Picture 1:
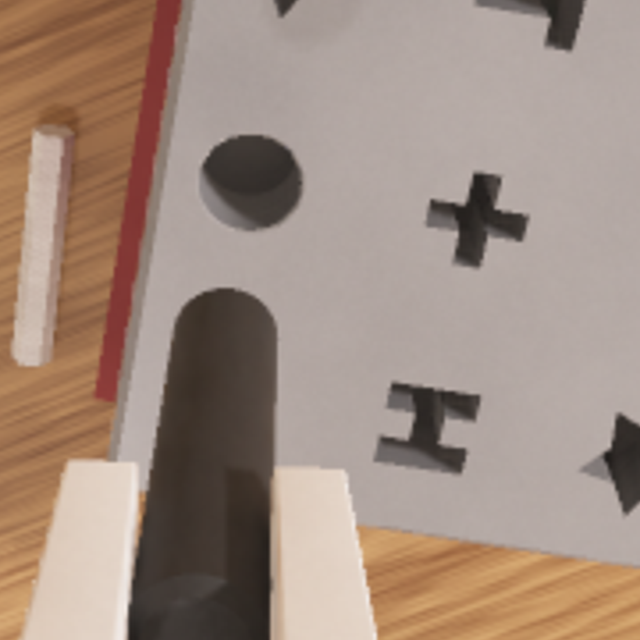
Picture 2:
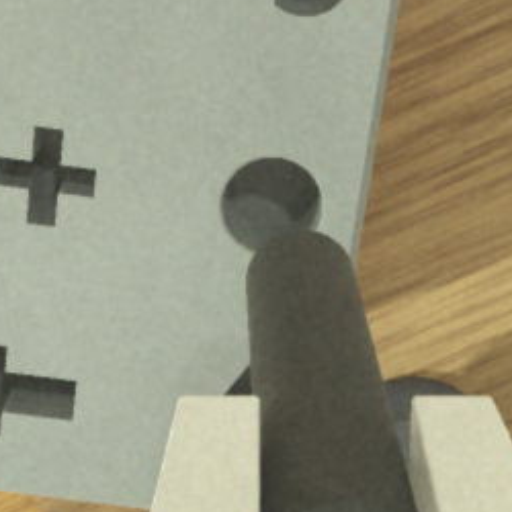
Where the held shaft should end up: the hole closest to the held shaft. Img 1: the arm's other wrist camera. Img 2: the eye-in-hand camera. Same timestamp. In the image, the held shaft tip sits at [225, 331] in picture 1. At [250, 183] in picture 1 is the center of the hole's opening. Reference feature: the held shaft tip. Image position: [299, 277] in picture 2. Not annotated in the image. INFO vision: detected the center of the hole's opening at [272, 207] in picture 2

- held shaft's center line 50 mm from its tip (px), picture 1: [208, 509]
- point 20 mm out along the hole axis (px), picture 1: [250, 229]
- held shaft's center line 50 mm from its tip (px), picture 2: [325, 442]
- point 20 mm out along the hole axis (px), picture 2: [273, 242]
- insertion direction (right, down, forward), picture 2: [0.00, -0.34, 0.94]
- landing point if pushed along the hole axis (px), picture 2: [293, 184]
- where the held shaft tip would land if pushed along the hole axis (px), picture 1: [228, 205]

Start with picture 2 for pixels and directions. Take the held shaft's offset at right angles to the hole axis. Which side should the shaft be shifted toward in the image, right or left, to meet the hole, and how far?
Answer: Left, 3.6 mm

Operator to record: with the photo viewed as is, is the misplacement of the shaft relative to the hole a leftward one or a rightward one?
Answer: Rightward

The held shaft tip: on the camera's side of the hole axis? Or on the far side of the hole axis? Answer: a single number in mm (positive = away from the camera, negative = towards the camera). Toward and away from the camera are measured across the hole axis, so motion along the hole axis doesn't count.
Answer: -3.7

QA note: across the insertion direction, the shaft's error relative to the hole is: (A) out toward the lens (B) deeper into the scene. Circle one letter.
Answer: A

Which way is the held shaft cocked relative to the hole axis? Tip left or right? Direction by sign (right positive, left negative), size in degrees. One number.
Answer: -2

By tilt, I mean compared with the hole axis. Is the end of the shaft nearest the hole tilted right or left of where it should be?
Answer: left

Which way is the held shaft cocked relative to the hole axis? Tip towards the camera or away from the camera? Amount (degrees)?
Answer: towards, 2°

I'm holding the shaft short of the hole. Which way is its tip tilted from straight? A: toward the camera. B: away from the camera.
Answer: A

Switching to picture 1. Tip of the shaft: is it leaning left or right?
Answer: Right.

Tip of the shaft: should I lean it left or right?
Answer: Left.
